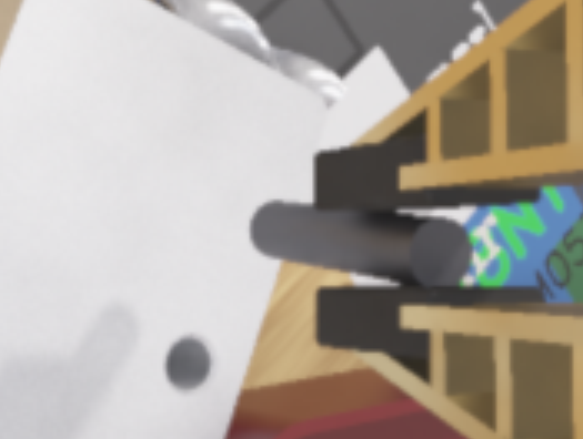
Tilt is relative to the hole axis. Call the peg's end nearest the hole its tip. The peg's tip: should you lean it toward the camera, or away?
toward

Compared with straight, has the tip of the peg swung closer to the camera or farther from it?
farther

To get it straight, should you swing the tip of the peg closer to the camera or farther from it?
closer

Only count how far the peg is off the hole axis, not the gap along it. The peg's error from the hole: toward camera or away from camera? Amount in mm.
Toward camera, 7.1 mm.

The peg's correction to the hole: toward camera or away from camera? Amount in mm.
Away from camera, 7.1 mm.

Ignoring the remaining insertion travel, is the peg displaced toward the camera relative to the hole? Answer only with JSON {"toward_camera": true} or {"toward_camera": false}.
{"toward_camera": true}

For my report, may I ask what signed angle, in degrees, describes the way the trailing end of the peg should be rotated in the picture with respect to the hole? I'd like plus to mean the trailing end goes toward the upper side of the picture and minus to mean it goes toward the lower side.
+5°

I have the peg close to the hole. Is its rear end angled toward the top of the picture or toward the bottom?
Bottom

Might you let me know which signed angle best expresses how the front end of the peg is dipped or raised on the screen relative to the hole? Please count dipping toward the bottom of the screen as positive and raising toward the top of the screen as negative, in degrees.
-5°

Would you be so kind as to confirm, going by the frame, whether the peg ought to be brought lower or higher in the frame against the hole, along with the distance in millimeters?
Lower, 21.8 mm

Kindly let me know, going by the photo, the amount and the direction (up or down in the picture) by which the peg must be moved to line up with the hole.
Down, 21.8 mm

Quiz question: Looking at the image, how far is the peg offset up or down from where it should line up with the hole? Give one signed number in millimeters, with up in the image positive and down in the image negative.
+21.8 mm
